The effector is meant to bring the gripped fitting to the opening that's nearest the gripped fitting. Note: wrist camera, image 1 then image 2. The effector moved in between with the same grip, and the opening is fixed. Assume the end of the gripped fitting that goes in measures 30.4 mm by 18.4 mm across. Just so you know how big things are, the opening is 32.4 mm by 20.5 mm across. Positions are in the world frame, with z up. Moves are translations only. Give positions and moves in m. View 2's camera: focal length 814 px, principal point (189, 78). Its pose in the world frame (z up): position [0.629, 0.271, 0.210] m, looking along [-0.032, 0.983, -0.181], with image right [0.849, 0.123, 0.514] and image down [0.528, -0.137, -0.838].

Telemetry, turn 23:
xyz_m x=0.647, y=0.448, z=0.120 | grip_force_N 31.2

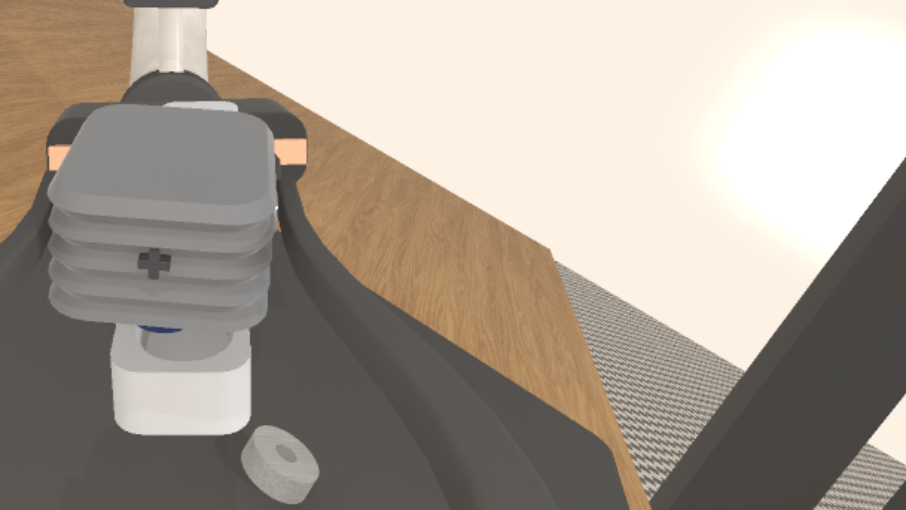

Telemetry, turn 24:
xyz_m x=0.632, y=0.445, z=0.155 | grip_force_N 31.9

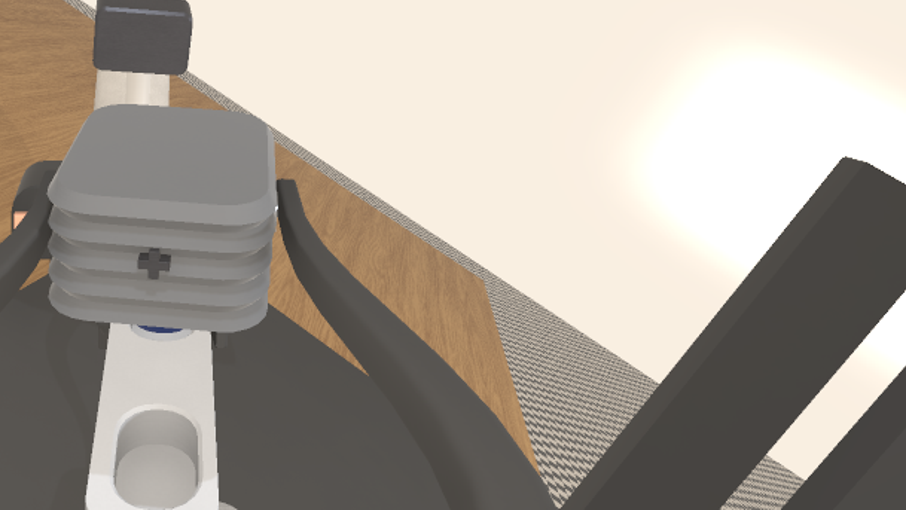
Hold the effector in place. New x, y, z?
x=0.632, y=0.445, z=0.155
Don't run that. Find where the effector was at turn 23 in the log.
x=0.647, y=0.448, z=0.120
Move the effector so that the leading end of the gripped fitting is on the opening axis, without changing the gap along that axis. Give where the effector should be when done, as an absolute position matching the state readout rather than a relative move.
x=0.632, y=0.445, z=0.155
